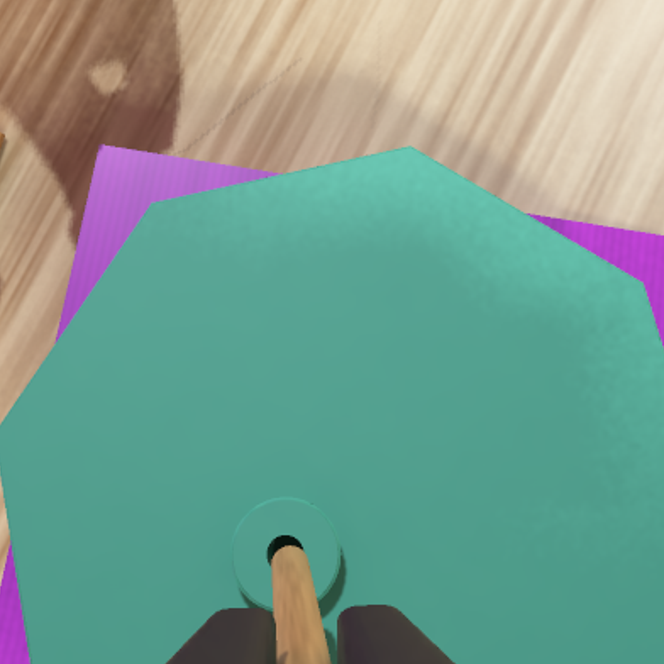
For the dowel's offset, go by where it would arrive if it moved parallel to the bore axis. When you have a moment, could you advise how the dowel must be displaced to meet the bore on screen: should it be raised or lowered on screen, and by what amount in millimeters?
Raised, 0.8 mm
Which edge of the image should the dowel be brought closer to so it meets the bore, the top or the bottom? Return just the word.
top
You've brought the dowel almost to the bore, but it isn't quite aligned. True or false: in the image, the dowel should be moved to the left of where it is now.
True
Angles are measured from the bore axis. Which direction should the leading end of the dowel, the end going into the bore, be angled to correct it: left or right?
right
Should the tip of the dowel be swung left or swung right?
It should be swung right.
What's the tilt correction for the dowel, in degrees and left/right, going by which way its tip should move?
2° right
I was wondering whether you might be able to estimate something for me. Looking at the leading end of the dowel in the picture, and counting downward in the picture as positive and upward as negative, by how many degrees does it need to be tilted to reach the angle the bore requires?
+8°
